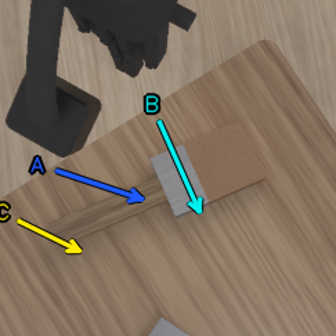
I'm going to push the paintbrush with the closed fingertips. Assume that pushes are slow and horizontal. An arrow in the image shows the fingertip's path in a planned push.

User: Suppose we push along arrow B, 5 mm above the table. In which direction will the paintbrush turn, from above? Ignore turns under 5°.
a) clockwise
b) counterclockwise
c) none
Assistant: a

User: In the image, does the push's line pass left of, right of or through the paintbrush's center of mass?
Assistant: Right of it

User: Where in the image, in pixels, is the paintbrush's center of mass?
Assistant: [170, 185]

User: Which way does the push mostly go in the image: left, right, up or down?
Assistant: down
